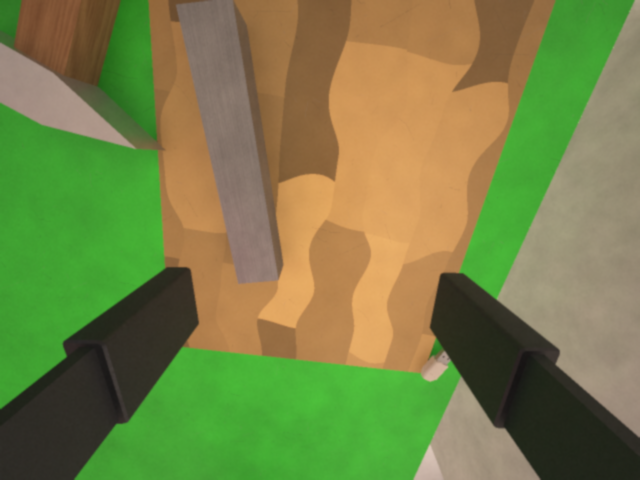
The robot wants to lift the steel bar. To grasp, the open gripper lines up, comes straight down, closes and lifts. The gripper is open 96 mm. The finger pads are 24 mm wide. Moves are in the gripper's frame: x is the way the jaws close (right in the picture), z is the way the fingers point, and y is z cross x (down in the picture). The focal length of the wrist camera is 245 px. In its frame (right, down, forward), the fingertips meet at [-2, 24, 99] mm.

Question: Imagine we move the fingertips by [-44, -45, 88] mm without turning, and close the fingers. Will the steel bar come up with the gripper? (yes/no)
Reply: yes

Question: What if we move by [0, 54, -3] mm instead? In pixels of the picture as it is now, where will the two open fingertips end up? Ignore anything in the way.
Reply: [208, 403] and [417, 406]

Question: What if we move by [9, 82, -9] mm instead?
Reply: [229, 459] and [431, 461]

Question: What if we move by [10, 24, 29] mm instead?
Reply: [246, 307] and [422, 310]

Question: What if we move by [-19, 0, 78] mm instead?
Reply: [221, 236] and [357, 239]
